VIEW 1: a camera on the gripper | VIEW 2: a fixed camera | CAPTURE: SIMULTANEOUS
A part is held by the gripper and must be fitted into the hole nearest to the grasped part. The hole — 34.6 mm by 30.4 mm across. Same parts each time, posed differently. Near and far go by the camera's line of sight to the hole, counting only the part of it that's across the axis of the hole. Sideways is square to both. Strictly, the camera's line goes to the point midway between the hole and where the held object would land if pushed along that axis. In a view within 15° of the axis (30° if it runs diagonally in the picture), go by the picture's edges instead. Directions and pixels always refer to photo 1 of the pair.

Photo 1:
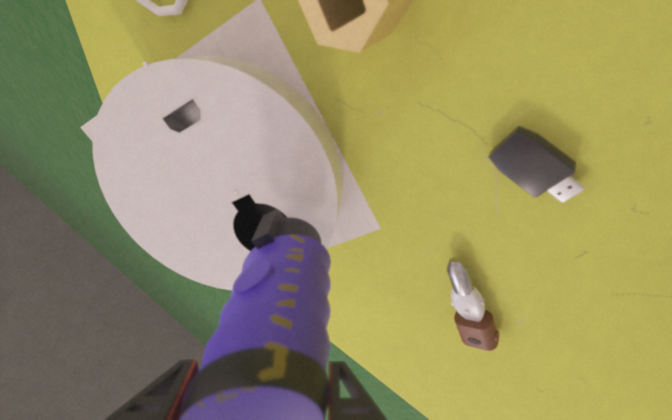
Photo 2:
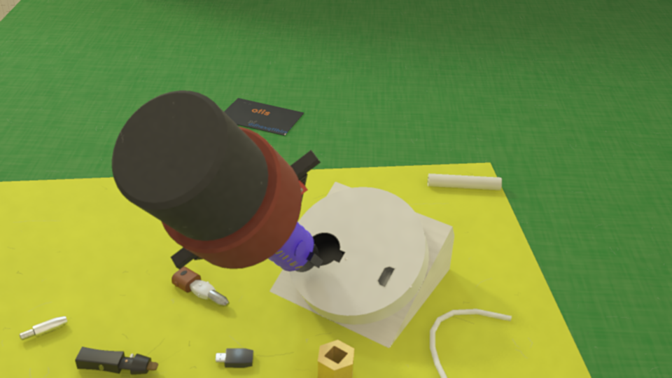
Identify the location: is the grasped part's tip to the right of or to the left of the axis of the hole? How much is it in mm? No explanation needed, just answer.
Right, 13.8 mm
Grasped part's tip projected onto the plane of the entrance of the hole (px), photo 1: x=297, y=231

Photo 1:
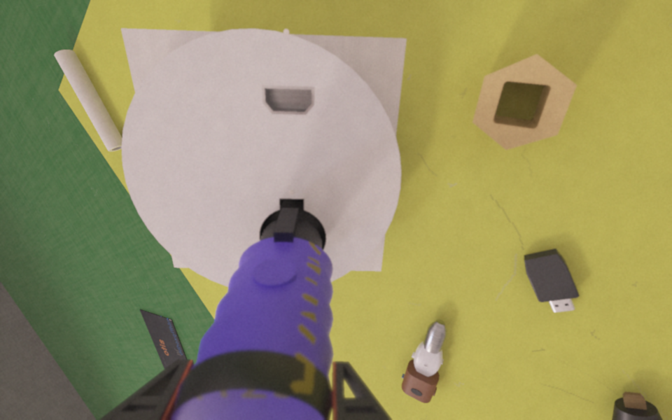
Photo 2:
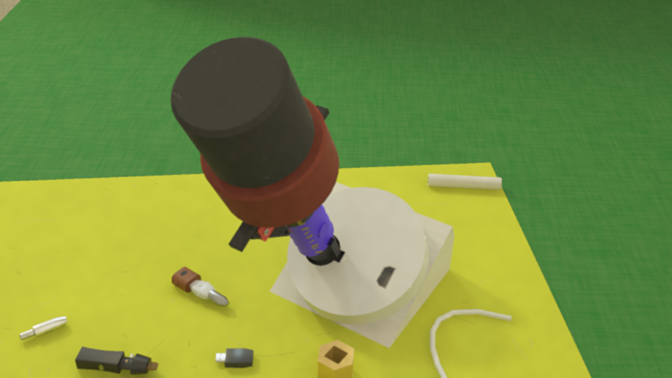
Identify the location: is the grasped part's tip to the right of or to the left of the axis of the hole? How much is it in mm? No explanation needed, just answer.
0.0 mm
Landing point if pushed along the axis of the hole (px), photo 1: x=292, y=238

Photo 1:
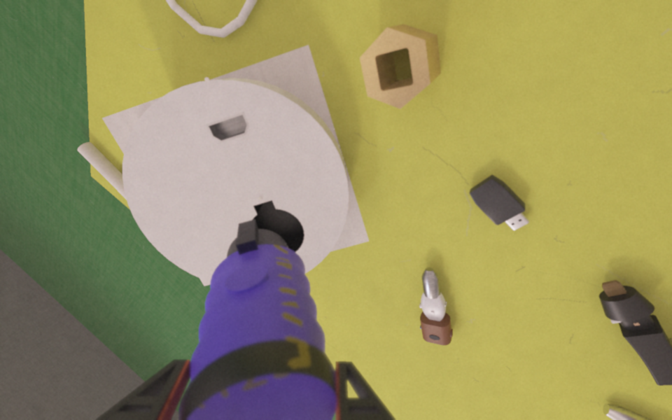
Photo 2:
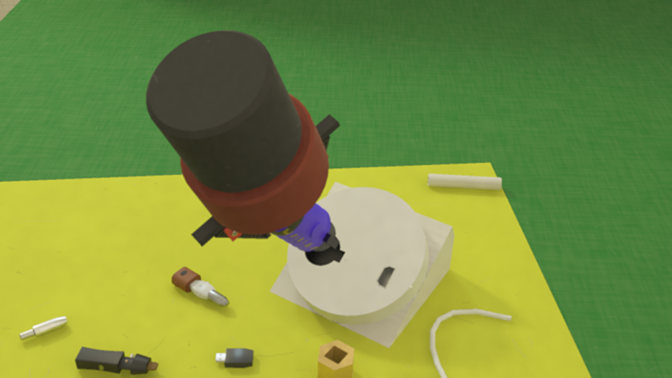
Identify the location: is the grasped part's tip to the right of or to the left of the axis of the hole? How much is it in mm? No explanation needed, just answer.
Left, 4.6 mm
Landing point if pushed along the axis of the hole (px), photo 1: x=271, y=222

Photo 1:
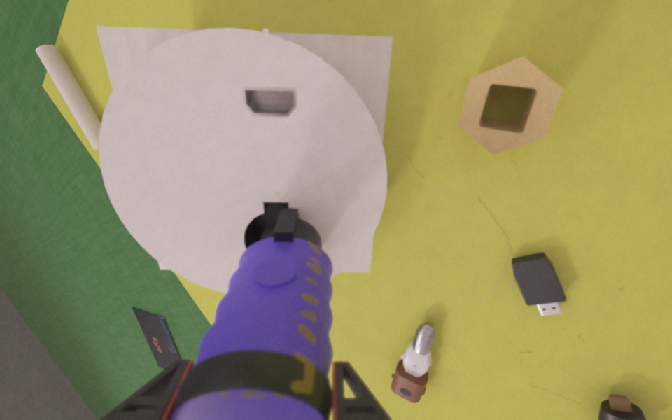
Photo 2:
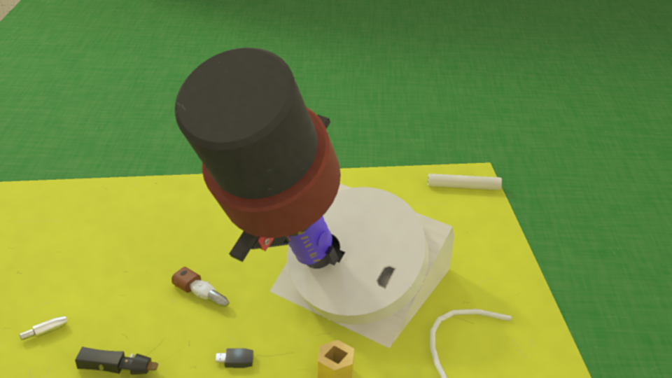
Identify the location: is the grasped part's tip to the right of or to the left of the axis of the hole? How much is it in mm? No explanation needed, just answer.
Right, 5.9 mm
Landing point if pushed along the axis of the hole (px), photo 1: x=292, y=241
